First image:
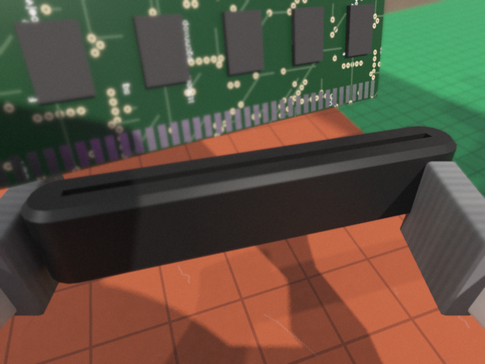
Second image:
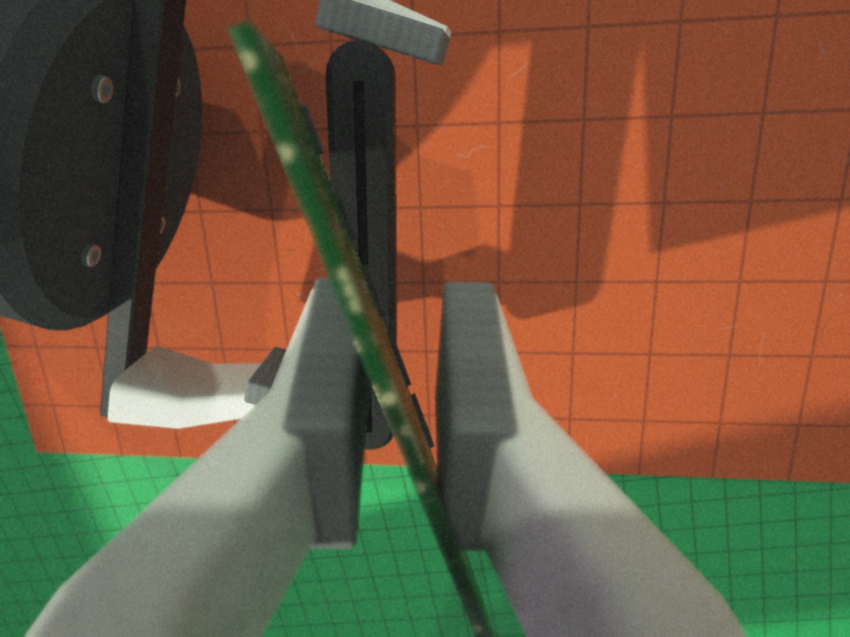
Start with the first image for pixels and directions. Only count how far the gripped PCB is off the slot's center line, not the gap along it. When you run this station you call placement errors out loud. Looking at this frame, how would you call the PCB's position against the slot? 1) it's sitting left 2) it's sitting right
1
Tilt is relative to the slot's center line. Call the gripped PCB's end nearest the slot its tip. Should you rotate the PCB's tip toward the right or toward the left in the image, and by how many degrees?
Toward the left, 3°
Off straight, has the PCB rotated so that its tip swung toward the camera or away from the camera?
Toward the camera
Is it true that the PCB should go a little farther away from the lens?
Yes
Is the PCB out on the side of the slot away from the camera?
No
